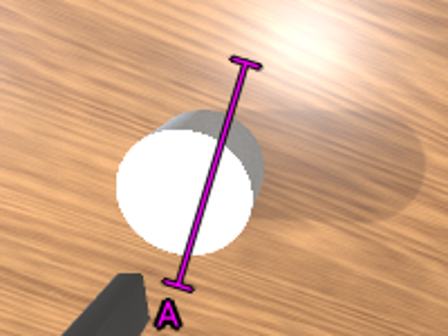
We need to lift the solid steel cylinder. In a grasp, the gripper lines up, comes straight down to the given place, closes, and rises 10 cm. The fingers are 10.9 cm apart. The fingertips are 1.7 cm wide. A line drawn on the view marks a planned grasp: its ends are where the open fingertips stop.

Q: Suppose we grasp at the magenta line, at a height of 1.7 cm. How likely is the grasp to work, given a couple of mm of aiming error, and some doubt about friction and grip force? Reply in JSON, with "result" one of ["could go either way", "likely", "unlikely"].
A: {"result": "likely"}
